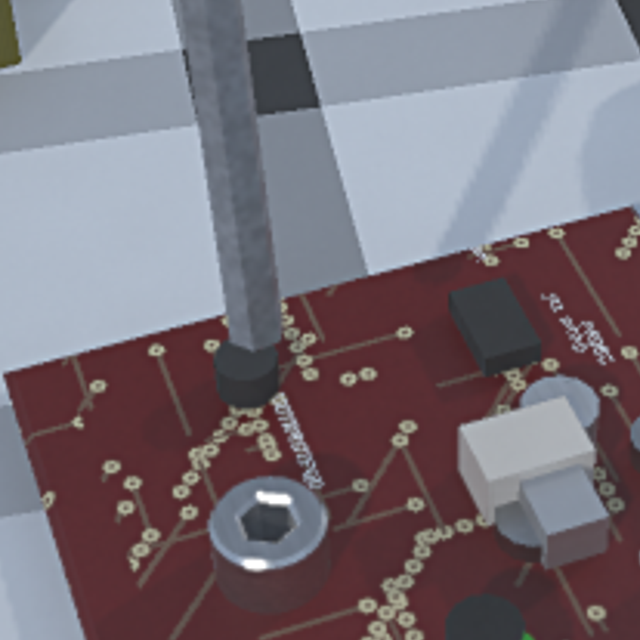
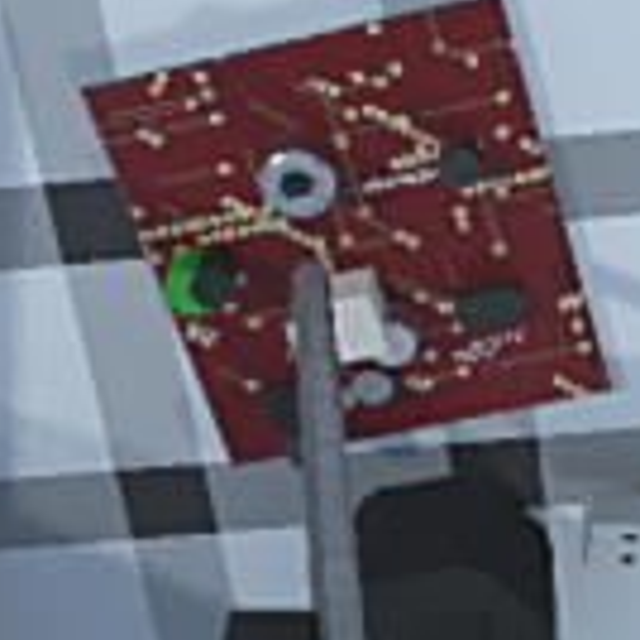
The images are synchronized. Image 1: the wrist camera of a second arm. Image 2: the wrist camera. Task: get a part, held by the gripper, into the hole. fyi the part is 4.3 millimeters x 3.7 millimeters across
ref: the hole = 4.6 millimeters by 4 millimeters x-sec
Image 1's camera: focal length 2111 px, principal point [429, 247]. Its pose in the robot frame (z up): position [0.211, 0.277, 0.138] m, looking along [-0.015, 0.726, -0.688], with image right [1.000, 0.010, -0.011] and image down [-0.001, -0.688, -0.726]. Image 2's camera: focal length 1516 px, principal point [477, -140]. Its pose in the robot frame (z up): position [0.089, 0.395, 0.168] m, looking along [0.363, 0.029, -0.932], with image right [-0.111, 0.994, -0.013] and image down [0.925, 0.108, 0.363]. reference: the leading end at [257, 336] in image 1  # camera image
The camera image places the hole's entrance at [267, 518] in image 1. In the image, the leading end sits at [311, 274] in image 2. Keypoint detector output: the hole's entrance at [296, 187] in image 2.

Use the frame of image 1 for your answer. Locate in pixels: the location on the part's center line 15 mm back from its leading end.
[233, 166]
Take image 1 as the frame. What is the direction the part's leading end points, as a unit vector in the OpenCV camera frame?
[0.06, 0.82, 0.57]
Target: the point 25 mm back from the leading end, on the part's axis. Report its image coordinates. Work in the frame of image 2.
[322, 424]
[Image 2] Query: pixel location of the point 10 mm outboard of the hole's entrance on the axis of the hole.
[285, 235]
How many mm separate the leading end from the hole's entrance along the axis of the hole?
16.7 mm
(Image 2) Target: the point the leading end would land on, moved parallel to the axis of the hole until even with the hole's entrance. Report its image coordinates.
[326, 190]
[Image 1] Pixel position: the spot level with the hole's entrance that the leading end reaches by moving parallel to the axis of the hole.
[271, 481]
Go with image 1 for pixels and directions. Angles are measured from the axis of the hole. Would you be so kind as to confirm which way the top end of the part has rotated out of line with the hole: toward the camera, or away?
Away
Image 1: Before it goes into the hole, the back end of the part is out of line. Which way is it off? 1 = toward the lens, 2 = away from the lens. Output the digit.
2
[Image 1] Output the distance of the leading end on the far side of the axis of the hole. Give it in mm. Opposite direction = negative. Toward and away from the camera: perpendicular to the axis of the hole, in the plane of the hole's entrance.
3.7
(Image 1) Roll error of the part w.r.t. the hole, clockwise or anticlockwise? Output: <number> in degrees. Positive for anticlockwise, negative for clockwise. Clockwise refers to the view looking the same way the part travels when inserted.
-23.7
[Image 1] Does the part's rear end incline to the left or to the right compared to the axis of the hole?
left
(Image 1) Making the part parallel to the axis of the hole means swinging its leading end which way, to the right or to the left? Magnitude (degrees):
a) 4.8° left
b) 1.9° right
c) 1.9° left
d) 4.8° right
c
